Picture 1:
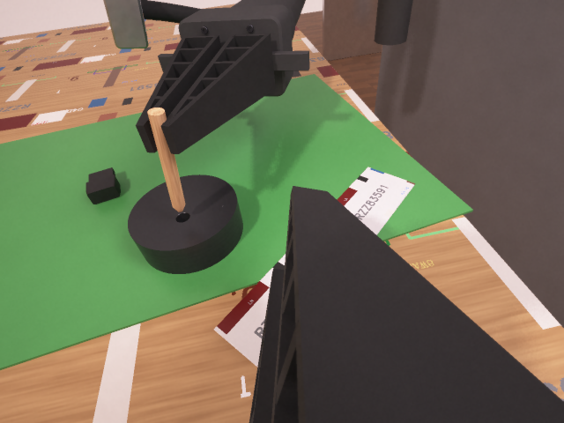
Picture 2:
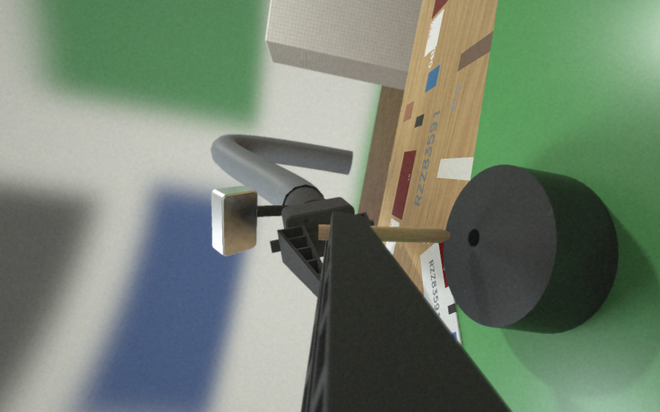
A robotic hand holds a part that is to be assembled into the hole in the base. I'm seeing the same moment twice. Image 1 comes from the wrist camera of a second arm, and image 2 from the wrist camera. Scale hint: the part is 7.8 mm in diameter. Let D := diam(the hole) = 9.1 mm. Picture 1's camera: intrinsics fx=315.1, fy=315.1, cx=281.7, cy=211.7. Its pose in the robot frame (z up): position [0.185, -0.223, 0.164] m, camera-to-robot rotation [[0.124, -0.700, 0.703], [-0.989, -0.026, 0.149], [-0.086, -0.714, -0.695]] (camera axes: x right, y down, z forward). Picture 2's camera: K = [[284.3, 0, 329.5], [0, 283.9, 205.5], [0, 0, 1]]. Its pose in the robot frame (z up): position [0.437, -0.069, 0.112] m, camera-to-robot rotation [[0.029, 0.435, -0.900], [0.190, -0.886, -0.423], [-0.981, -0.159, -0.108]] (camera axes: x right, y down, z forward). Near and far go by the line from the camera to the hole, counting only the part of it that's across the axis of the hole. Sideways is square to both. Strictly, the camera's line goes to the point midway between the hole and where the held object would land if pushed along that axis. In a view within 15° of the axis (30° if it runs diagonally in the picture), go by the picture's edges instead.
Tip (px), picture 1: (180, 210)
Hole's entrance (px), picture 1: (182, 217)
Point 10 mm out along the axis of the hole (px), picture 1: (178, 206)
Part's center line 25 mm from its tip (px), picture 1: (172, 178)
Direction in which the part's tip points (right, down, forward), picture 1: [-0.06, 0.70, 0.72]
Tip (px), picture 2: (448, 235)
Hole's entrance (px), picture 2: (473, 237)
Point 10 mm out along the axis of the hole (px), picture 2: (454, 234)
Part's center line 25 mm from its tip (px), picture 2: (400, 234)
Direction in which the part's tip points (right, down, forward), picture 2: [1.00, 0.03, 0.04]
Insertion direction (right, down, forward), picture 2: [0.98, 0.16, 0.11]
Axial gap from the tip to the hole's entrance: 10 mm
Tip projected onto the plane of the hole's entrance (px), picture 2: (467, 238)
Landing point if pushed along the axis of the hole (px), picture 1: (185, 221)
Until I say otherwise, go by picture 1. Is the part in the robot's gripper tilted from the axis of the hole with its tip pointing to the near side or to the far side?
Far side
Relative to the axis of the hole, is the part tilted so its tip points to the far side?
Yes
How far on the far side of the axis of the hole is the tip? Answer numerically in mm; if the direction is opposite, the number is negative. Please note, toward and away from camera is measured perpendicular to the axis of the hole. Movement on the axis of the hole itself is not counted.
-5
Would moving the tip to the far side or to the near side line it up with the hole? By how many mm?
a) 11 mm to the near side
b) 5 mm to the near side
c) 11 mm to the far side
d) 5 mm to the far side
d
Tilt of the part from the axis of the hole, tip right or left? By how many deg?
7° left
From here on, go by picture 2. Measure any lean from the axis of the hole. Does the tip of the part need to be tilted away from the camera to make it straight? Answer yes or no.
yes
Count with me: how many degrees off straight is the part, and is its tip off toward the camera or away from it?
4 degrees, toward the camera.
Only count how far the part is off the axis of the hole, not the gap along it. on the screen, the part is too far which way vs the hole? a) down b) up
a
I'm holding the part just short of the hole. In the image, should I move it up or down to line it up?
up
